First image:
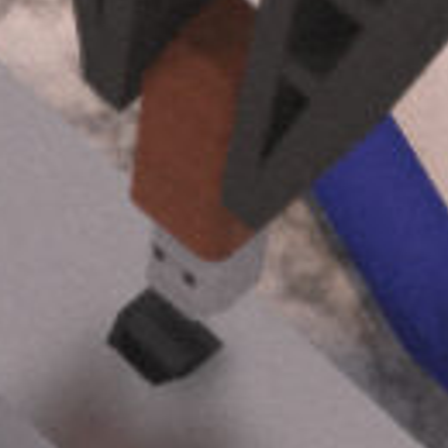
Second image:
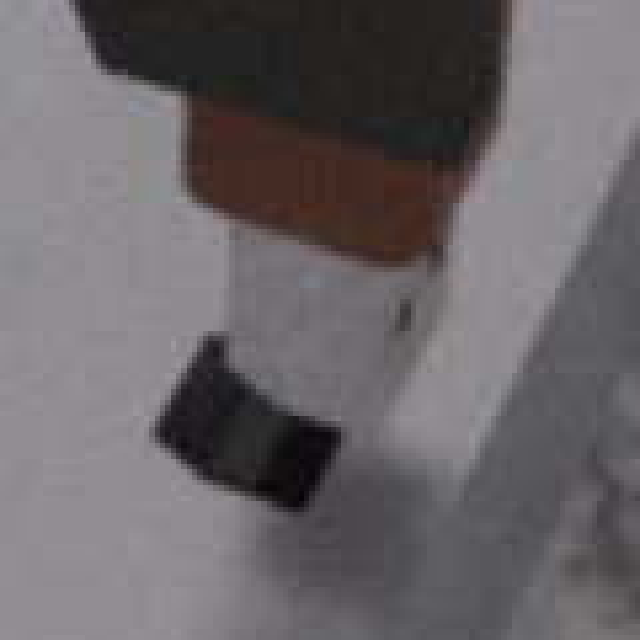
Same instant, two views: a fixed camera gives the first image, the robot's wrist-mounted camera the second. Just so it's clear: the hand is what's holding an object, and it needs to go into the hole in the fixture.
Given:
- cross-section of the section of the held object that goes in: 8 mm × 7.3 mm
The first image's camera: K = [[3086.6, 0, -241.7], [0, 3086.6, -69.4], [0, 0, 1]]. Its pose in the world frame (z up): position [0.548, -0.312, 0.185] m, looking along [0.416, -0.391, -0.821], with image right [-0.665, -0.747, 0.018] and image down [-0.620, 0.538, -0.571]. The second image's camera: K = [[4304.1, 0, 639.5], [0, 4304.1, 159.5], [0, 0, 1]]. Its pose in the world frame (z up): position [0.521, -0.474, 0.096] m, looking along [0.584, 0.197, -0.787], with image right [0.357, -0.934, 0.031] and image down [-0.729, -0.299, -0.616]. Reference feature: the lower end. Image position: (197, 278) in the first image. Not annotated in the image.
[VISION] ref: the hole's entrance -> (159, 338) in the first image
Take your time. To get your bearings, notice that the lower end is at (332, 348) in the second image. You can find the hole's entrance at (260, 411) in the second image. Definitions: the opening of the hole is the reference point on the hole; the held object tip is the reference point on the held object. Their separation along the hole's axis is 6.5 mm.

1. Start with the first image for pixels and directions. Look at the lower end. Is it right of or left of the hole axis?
right

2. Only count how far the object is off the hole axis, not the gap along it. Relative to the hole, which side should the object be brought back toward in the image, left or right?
Left

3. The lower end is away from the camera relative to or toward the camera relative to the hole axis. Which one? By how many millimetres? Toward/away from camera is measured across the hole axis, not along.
away, 3.1 mm

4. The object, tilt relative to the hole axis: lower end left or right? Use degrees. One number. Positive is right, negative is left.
+4

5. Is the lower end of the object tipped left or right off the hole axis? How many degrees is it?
right, 4°

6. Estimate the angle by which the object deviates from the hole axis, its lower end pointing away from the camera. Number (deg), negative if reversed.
-4

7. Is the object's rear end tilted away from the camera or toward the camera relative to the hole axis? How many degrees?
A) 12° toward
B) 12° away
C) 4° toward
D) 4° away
D
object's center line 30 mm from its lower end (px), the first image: (229, 69)
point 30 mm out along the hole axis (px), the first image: (206, 165)
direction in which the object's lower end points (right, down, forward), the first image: [0.02, 0.64, 0.77]
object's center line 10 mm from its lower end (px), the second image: (341, 189)
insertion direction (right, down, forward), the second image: [-0.03, 0.62, 0.79]
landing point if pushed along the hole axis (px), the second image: (336, 436)
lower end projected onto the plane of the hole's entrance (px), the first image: (187, 314)

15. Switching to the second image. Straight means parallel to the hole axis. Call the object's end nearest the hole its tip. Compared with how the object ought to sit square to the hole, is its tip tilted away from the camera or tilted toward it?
Toward it

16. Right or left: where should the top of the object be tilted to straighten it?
left
